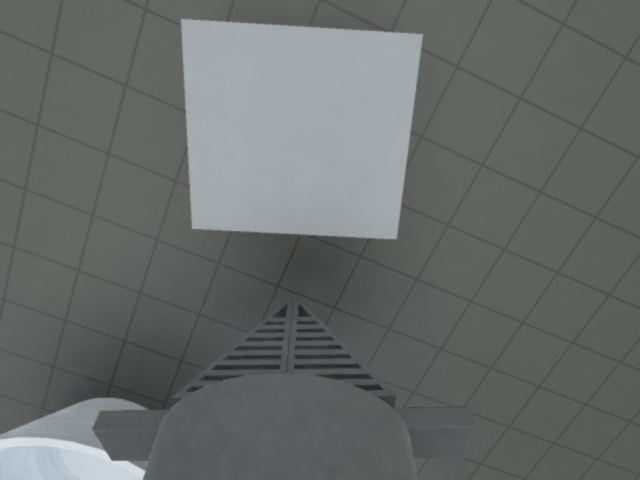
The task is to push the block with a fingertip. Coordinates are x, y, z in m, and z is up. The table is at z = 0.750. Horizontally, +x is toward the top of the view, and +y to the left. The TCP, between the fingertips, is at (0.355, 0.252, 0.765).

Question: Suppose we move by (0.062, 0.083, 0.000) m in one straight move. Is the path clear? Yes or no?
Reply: Yes
